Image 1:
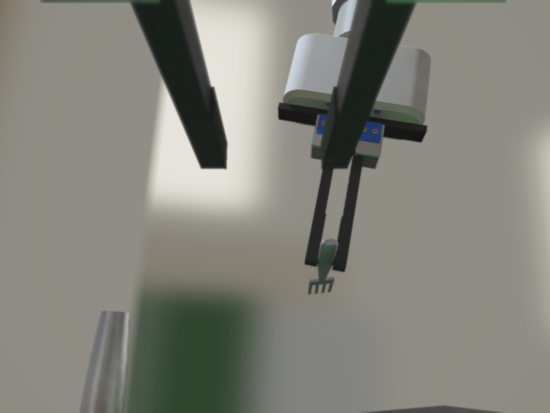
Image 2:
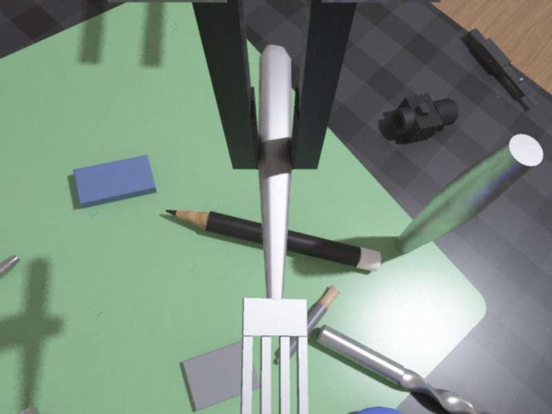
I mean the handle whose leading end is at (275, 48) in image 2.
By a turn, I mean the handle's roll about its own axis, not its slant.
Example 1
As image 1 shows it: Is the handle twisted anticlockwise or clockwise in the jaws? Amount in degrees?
18 degrees anticlockwise

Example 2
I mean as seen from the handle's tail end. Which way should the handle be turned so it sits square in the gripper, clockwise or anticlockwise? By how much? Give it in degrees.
18 degrees anticlockwise

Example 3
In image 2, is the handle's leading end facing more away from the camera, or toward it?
Away
